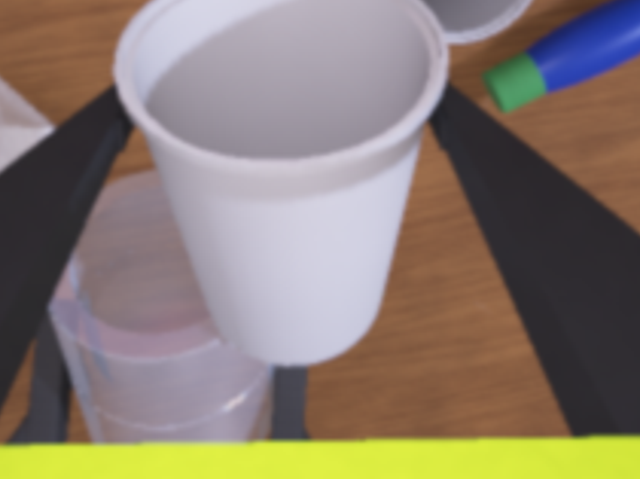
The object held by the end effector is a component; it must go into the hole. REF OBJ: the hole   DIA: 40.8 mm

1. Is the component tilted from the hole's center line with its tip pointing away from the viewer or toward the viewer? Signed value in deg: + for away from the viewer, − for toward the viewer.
0
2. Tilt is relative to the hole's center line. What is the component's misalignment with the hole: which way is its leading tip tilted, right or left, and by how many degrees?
Right, 2 degrees
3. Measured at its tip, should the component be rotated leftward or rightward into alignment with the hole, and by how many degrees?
Leftward, 2°
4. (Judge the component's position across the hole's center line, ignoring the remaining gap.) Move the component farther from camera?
Yes
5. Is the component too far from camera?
No
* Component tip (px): (294, 283)
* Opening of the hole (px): (163, 252)
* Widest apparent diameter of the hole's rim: 186 px
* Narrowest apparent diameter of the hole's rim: 145 px
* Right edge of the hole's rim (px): (253, 243)
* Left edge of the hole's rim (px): (70, 261)
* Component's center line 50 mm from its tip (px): (285, 114)
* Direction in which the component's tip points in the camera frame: [0.02, 0.78, 0.63]
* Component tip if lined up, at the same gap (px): (162, 248)
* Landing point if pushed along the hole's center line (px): (293, 287)
